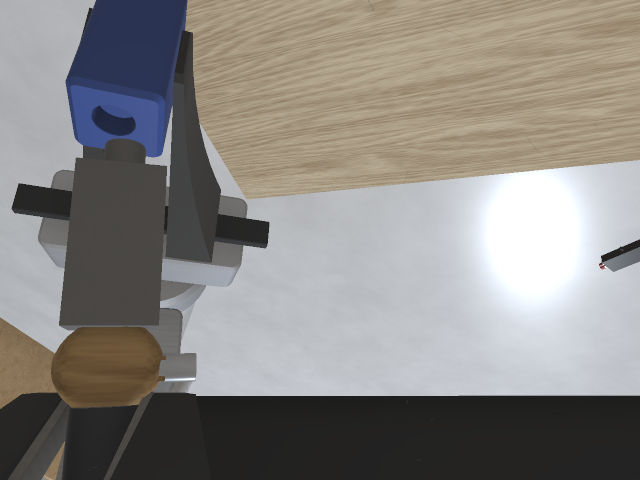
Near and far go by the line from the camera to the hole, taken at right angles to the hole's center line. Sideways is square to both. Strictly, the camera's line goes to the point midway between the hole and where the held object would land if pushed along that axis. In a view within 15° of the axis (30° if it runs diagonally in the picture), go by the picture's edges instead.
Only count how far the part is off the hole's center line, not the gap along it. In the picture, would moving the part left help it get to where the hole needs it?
Yes
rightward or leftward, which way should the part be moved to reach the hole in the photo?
leftward
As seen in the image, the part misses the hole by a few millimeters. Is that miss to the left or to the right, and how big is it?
To the right, 4 mm
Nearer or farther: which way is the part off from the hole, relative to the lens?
Nearer
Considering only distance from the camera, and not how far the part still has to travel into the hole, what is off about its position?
It is too close to the camera
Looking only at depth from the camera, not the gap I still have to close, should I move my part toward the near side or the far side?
Toward the far side.
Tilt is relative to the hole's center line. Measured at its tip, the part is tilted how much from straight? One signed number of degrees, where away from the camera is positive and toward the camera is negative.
-15°
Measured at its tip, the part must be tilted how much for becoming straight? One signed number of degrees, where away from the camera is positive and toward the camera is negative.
+15°
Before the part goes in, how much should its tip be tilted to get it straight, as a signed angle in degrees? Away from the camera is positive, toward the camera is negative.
+15°
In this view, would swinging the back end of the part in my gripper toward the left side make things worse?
No
